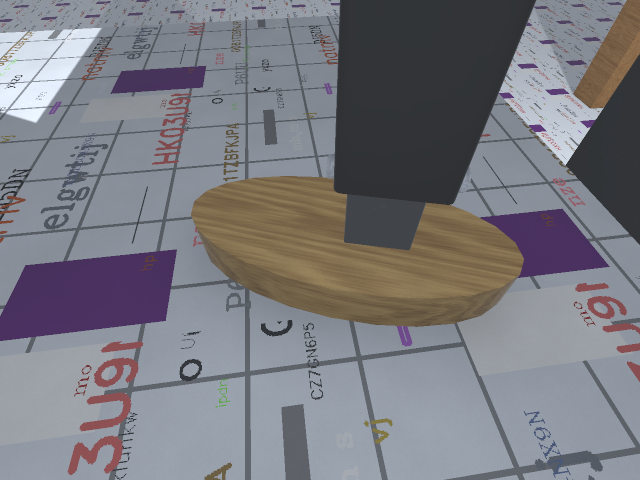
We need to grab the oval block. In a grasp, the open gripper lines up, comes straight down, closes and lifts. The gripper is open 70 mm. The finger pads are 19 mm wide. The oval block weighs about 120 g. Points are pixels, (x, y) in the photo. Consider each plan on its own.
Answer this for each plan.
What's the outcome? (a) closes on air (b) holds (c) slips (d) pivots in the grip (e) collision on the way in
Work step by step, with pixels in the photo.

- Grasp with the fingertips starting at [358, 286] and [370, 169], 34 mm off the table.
Way in: clear.
Between the pads: nothing. They close 9 mm short of it.
Answer: a

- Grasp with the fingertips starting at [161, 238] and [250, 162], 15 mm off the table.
Way in: clear.
The fingers overlap it by 10 mm from their tips.
They meet a corner or a slope.
That's too steep for friction to hold.
Answer: c

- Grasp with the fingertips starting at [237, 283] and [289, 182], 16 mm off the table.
Way in: clear.
The fingers overlap it by 9 mm from their tips.
Width at the pads: 60 mm
Once gripped, the pads press on it about 10° from head-on.
Weight: about 120 g
Center of mass: [345, 244], 40 mm horizontally from the middle of where it's gripped
The pads can hold that.
Answer: b
